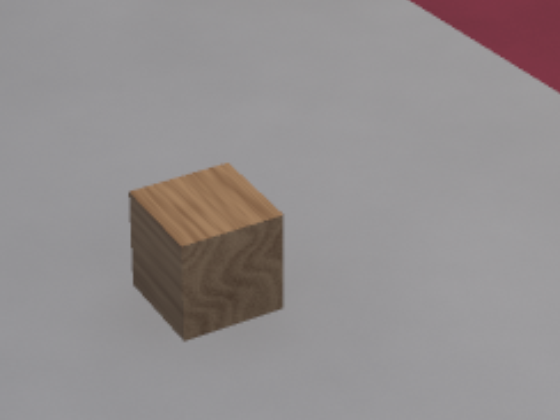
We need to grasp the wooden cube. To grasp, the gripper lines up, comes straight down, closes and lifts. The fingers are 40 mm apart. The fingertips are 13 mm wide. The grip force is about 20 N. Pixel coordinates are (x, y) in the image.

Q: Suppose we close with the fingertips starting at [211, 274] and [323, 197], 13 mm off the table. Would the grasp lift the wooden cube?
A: No.
